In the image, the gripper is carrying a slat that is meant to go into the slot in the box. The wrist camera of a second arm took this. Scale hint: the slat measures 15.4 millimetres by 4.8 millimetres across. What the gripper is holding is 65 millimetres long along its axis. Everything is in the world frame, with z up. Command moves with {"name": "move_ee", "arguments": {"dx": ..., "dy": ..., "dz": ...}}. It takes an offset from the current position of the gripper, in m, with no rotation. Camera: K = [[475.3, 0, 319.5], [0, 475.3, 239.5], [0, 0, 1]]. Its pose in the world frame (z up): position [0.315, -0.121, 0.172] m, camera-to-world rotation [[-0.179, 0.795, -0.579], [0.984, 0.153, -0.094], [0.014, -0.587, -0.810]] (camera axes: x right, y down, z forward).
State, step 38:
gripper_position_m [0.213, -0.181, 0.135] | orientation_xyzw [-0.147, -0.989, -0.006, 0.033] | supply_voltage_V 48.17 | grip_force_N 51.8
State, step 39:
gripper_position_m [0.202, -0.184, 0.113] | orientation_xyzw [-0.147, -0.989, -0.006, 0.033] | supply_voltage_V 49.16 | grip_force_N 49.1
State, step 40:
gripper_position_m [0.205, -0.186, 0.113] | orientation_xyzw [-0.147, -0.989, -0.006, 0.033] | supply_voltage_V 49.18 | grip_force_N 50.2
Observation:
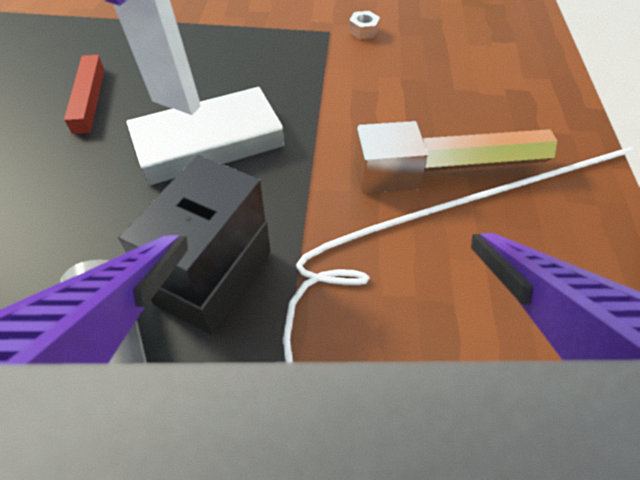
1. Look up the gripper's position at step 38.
[0.213, -0.181, 0.135]
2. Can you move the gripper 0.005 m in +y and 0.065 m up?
{"name": "move_ee", "arguments": {"dx": 0.000, "dy": 0.005, "dz": 0.065}}
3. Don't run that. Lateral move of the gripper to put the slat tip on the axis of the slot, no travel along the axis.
{"name": "move_ee", "arguments": {"dx": 0.005, "dy": -0.001, "dz": 0.000}}
